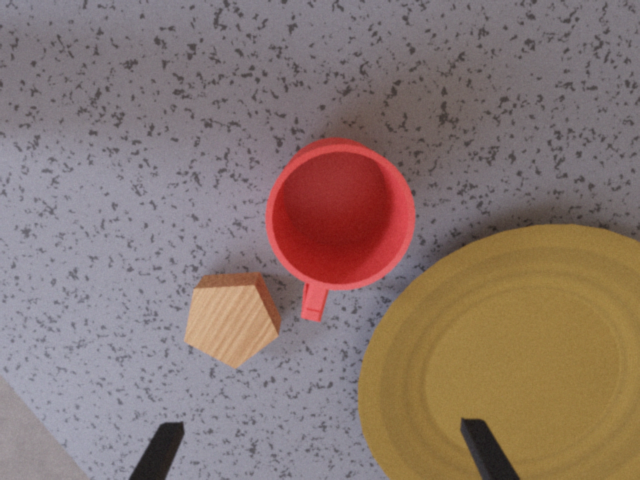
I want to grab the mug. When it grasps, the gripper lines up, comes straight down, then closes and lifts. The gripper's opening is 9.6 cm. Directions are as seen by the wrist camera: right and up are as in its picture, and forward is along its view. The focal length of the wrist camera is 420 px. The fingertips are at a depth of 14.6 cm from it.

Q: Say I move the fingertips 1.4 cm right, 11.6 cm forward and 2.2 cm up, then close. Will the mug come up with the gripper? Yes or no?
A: Yes

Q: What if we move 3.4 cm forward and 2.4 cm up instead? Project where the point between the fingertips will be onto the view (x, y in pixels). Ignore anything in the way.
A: [321, 335]

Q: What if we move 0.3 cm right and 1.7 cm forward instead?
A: [330, 406]

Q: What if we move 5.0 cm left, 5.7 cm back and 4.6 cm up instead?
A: [90, 328]

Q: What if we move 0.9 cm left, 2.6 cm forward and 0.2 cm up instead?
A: [300, 392]

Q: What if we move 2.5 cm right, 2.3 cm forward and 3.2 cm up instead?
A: [385, 320]

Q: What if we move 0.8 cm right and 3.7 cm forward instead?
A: [339, 388]

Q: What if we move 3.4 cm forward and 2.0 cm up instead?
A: [320, 344]
